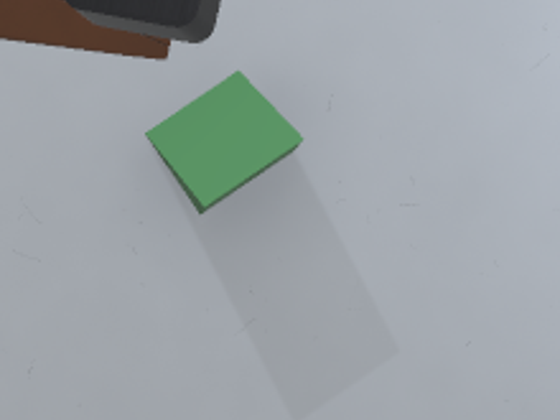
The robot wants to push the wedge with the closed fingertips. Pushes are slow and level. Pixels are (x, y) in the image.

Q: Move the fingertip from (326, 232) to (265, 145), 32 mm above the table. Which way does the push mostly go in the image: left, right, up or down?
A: up

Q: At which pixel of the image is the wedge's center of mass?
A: (229, 150)

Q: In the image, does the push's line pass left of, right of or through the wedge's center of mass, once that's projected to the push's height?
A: Right of it

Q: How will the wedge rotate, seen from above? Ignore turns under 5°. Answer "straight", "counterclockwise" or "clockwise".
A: counterclockwise
